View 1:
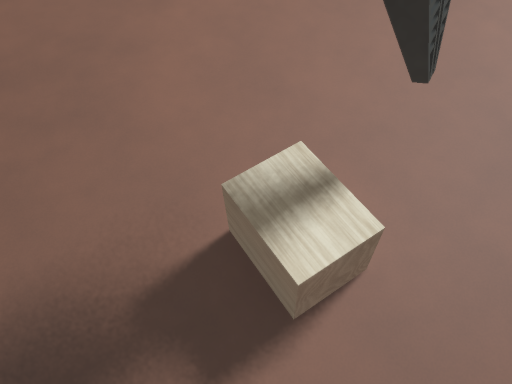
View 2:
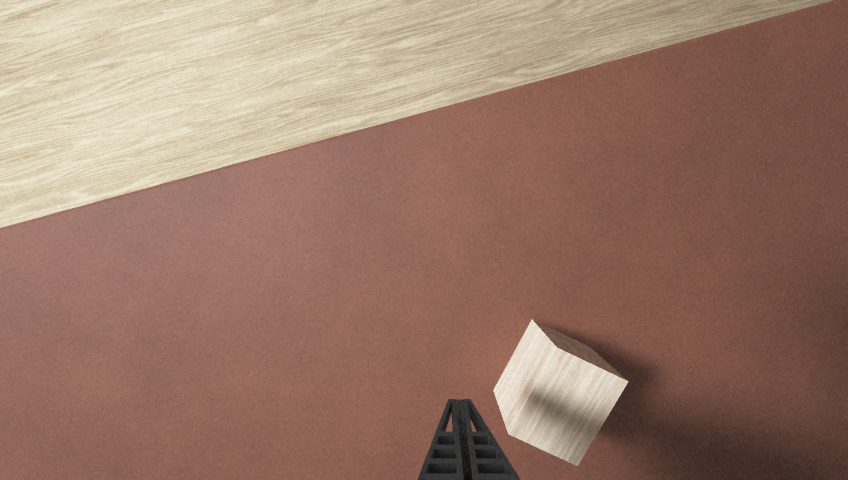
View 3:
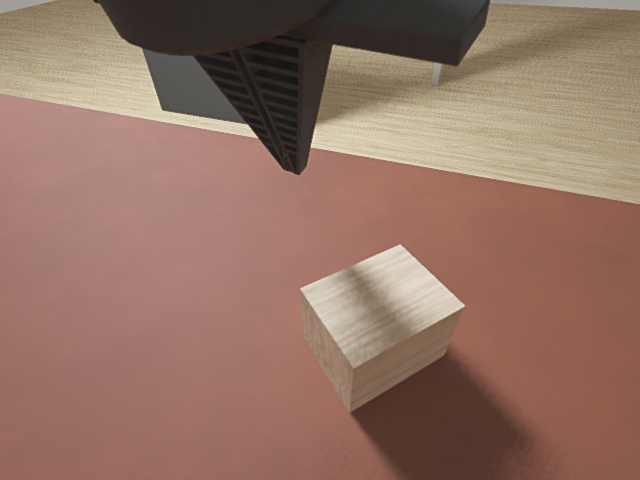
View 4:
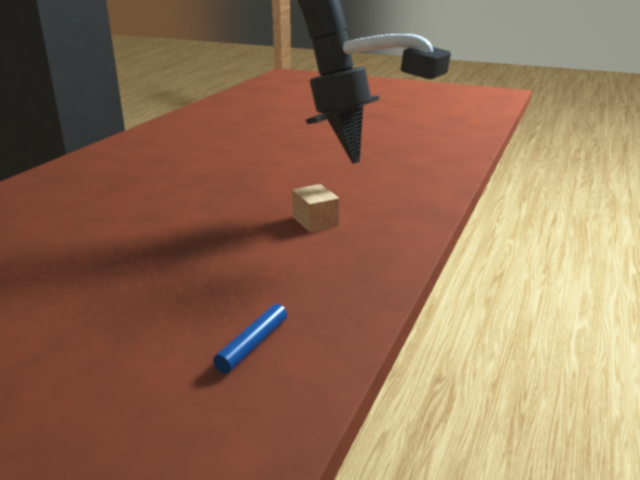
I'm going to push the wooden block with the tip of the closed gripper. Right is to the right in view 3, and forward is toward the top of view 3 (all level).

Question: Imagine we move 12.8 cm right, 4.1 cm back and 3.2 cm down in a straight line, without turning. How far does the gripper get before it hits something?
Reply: All the way
